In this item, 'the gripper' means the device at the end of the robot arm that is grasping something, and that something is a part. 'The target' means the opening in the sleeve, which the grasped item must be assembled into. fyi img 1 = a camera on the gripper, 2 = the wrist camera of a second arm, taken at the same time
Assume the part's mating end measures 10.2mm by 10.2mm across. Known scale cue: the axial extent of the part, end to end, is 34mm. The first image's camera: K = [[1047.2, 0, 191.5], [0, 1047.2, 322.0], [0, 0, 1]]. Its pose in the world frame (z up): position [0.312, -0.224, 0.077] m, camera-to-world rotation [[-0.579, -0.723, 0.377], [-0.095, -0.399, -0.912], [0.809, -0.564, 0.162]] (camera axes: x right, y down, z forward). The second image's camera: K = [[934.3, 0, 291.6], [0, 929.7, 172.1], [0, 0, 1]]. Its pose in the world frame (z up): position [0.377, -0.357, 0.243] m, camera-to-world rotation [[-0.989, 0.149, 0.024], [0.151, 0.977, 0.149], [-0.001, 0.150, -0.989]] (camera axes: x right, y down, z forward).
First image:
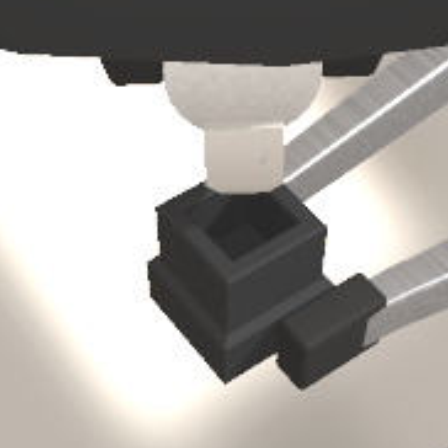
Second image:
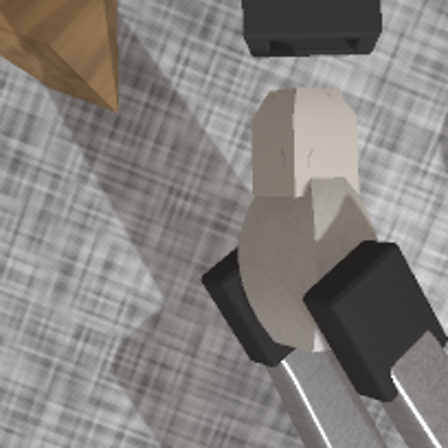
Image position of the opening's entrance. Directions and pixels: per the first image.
[240, 214]

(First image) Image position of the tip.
[243, 175]

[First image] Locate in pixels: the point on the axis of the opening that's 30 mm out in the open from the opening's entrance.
[244, 48]

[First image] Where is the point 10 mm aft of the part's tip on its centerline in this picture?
[242, 123]

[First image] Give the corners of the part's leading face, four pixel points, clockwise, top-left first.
[220, 159], [266, 157], [267, 192], [221, 193]

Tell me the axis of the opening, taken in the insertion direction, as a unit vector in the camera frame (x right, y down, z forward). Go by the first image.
[0.03, 0.58, 0.82]

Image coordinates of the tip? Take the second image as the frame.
[302, 89]

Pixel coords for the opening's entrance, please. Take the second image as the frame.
[312, 47]

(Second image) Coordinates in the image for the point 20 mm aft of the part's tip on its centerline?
[306, 238]

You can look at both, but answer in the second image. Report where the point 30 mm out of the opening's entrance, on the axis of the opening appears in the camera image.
[317, 267]

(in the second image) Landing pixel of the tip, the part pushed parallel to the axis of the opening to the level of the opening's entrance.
[301, 45]

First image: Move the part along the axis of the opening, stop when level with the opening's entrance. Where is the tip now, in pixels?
[243, 204]

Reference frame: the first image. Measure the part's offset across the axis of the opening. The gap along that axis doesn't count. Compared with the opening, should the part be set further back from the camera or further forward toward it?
Further forward

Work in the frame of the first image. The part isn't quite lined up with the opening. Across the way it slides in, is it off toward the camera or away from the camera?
away

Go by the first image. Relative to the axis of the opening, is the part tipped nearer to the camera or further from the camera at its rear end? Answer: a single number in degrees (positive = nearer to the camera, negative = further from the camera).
1

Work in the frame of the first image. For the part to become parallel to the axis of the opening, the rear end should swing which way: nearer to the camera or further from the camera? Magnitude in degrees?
1 deg further

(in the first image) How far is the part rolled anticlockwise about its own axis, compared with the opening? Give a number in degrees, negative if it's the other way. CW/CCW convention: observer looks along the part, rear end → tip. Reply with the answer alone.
-35

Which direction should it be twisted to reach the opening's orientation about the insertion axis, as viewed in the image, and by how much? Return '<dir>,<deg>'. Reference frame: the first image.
counterclockwise,35

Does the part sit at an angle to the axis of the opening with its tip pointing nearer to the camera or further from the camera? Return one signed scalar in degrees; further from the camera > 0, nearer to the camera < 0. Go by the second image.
-2

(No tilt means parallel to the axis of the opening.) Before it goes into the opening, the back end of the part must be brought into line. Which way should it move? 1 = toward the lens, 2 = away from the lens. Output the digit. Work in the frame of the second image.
1
